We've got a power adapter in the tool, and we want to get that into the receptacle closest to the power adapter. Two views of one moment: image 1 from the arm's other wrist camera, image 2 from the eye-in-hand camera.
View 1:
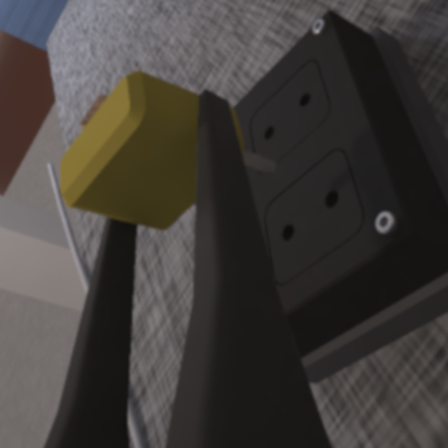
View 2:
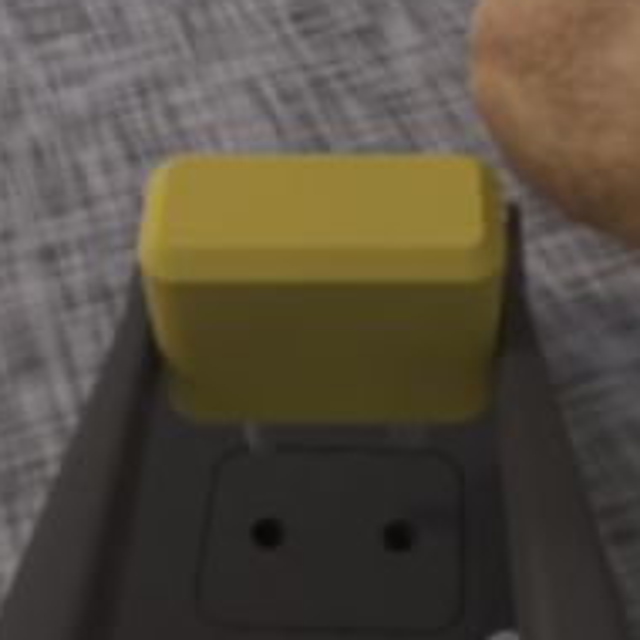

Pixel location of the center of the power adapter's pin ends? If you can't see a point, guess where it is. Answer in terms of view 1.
x=250, y=188

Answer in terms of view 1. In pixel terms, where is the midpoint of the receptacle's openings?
x=309, y=216

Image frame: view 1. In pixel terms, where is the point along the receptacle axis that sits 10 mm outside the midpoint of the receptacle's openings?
x=283, y=205

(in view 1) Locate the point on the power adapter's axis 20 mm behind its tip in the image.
x=191, y=169

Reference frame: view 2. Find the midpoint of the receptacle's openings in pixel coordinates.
x=334, y=534

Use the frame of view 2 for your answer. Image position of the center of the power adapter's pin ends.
x=335, y=438

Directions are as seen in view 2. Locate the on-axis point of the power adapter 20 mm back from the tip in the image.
x=331, y=355

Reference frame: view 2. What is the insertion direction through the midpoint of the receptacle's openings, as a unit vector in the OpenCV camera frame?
[0.00, 0.74, 0.67]

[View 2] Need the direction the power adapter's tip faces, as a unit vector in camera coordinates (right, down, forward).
[0.00, 0.66, 0.75]

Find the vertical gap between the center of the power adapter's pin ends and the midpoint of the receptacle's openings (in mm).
23

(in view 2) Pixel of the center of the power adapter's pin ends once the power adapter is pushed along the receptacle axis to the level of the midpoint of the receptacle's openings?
x=340, y=534

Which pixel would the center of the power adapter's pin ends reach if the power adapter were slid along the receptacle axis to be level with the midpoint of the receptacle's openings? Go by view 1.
x=311, y=214

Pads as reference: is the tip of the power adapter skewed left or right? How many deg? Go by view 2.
0°

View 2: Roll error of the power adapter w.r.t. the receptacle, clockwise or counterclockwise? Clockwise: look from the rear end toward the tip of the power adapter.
counterclockwise

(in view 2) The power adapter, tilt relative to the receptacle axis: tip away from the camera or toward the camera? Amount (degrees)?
7° away

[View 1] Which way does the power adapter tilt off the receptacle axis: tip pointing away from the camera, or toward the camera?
away

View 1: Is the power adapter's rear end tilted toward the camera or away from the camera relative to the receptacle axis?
toward
